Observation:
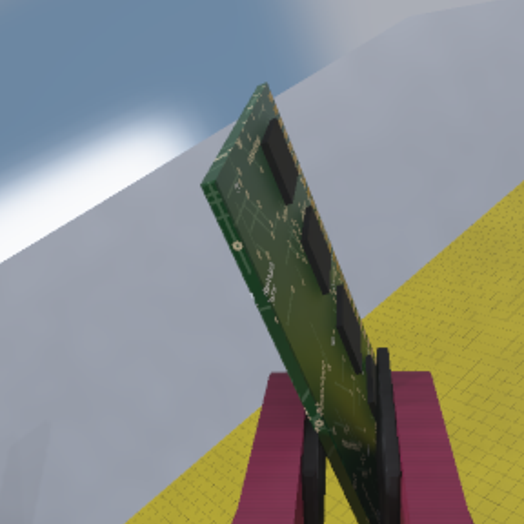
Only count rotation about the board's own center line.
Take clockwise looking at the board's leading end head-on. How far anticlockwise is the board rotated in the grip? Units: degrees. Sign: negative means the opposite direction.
-19

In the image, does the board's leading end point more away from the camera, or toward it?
away
